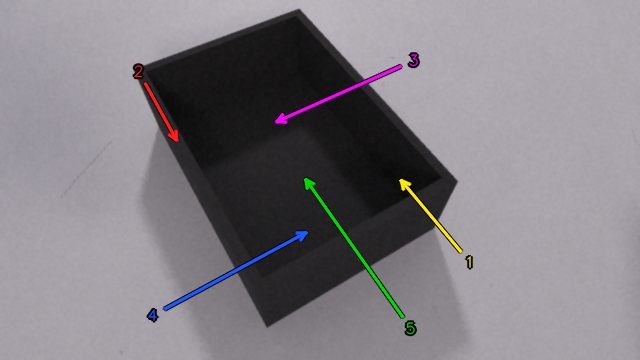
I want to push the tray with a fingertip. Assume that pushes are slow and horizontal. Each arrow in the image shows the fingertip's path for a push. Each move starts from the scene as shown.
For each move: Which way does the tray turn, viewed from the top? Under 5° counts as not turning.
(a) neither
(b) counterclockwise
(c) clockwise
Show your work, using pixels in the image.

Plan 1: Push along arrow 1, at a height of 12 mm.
Center of mass: [285, 156]
Path: [460, 251] to [401, 180]
Looking along the push, its line passes 37 mm right of the center of mass.
Pushing on the right turns it counterclockwise.
Answer: b

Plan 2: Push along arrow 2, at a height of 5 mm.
Center of mass: [285, 156]
Path: [145, 83] to [176, 139]
Looking along the push, its line passes 36 mm right of the center of mass.
Pushing on the right turns it counterclockwise.
Answer: b
